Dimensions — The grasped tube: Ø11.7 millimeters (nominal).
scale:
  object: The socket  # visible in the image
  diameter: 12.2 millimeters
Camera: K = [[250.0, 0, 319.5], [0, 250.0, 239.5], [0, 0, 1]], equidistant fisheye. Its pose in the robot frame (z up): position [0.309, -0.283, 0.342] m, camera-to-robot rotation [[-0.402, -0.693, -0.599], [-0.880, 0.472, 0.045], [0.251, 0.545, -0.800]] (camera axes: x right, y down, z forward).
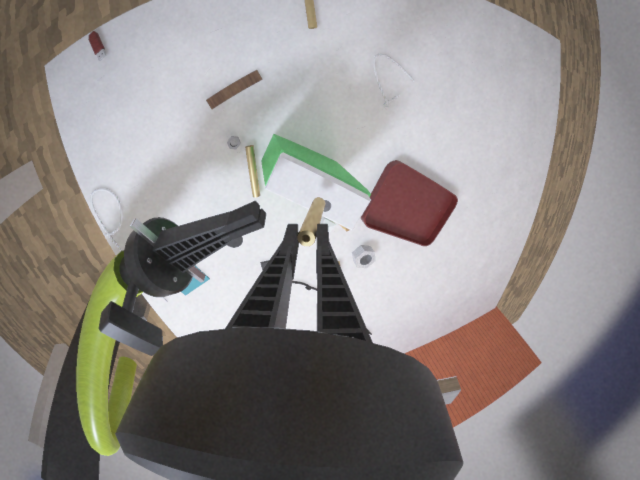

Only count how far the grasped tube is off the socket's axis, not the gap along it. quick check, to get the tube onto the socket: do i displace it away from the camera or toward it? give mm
away from the camera, 8.2 mm

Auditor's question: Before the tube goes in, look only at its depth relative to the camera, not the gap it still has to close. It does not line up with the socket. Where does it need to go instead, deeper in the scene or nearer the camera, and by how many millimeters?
Deeper in the scene, 8.2 mm

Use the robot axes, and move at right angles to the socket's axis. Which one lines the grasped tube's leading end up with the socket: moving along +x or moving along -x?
-x

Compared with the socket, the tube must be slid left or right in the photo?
Right

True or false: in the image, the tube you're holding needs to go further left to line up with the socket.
False

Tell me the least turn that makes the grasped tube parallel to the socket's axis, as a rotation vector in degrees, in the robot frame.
[5, -4, 0]

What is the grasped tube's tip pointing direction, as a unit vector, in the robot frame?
[-0.28, -0.25, -0.93]

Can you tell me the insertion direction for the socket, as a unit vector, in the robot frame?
[-0.22, -0.17, -0.96]

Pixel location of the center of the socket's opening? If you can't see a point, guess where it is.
(325, 205)

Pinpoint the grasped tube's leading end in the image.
(318, 203)

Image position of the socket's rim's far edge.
(325, 211)

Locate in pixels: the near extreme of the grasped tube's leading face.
(318, 197)

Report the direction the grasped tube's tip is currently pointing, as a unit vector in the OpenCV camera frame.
[0.10, -0.43, 0.90]

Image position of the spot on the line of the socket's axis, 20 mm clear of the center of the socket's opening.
(325, 213)

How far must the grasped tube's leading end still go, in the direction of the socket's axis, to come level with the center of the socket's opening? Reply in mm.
Can't tell exactly at this size: probably 0 to 22 mm. A closer look would settle it.

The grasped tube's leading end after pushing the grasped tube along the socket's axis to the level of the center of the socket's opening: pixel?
(318, 197)

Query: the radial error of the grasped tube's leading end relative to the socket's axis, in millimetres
10.1 mm
